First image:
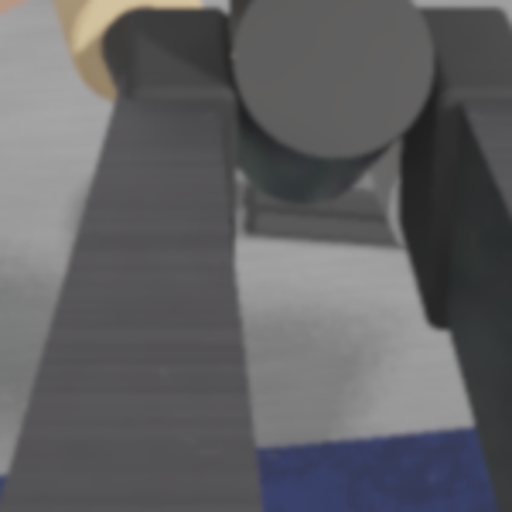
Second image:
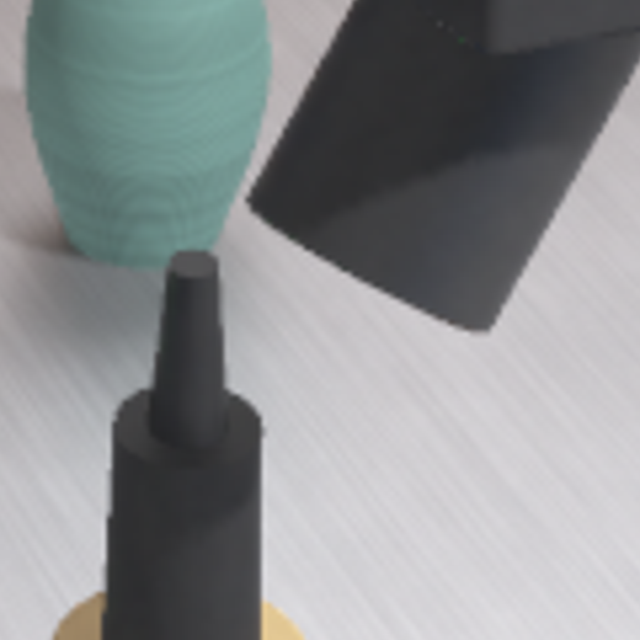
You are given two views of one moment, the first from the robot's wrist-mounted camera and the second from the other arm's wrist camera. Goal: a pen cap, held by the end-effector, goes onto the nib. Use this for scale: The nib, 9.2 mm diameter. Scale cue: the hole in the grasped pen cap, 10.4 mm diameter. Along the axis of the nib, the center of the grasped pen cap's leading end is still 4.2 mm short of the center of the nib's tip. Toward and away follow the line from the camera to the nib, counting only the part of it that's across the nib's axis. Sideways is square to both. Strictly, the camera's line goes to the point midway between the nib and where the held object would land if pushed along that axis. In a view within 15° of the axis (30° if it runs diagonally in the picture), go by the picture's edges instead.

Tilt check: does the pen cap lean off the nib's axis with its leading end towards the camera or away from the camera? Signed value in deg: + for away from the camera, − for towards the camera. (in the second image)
-27

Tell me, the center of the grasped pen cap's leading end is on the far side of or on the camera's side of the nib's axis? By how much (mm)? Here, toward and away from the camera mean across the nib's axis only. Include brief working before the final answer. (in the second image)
The second image: leading end at (365, 269), nib at (193, 263)
The first image: leading end at (303, 126), nib at (192, 164)
Let g be the gap along the axis, d the offset away from the second image's camera, and s the offset to the right in the second image
s ≈ 9.0 mm
In the second image it looks 0.0 mm out along the axis: 0.83 g + 0.56 d - 0.01 s = 0.0
In the first image it looks 0.7 mm out along the axis: 0.51 g - 0.63 d - 0.58 s = 0.7
Solving: g = 4.2 mm, d = -6.0 mm
Answer: camera's side, 6.0 mm
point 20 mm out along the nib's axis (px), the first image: (240, 277)
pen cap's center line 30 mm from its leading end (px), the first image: (325, 77)
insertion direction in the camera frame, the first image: [-0.17, -0.38, 0.91]
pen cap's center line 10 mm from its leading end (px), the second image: (457, 100)
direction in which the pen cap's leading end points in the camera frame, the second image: [-0.46, 0.88, 0.12]
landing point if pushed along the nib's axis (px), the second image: (361, 335)
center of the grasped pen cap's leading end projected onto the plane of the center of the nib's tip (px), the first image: (291, 106)

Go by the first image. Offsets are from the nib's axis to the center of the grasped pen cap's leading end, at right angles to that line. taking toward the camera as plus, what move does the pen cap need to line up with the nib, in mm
-1.1 mm

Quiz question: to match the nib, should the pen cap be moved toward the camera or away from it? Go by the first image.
Away from it
